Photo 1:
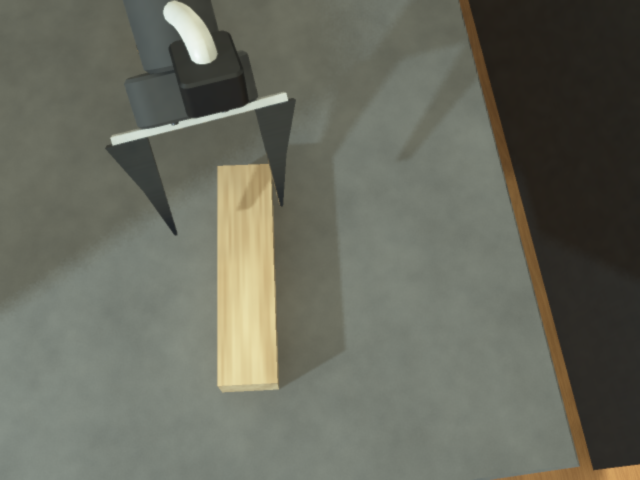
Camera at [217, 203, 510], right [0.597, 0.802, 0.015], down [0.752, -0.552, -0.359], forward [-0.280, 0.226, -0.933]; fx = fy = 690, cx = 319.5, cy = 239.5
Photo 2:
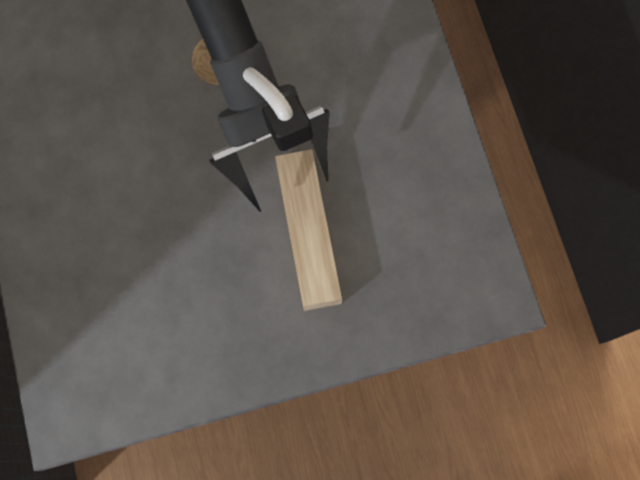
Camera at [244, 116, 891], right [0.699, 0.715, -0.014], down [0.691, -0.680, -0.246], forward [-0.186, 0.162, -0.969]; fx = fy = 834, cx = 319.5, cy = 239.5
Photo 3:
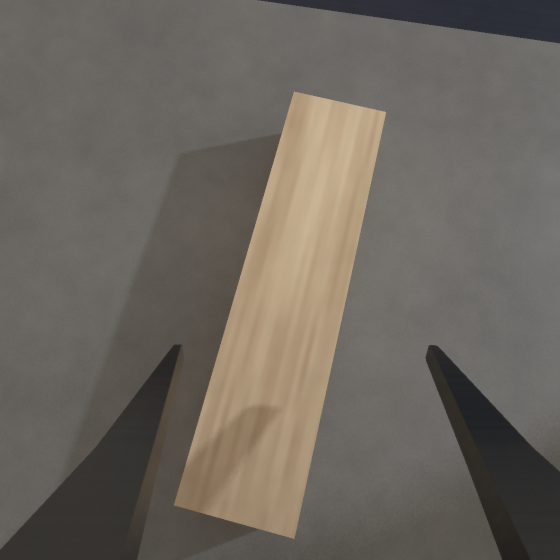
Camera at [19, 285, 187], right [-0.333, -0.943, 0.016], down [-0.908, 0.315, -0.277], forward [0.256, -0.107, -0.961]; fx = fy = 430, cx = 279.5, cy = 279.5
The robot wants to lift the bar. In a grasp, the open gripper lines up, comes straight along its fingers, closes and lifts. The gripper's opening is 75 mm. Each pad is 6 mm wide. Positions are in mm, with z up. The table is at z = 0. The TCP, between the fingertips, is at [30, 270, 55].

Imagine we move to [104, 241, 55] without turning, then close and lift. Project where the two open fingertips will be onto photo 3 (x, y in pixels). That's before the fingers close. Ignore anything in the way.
[205, 126] and [414, 128]

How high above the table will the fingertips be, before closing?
55 mm

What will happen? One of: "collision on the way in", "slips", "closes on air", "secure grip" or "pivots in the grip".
closes on air

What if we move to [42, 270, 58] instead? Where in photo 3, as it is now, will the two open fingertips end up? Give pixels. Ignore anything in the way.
[170, 313] and [414, 314]

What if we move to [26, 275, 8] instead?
[197, 379] and [381, 379]

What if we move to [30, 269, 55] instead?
[186, 349] and [430, 349]

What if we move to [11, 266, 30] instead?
[222, 407] and [435, 407]

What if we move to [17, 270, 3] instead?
[217, 396] and [397, 396]
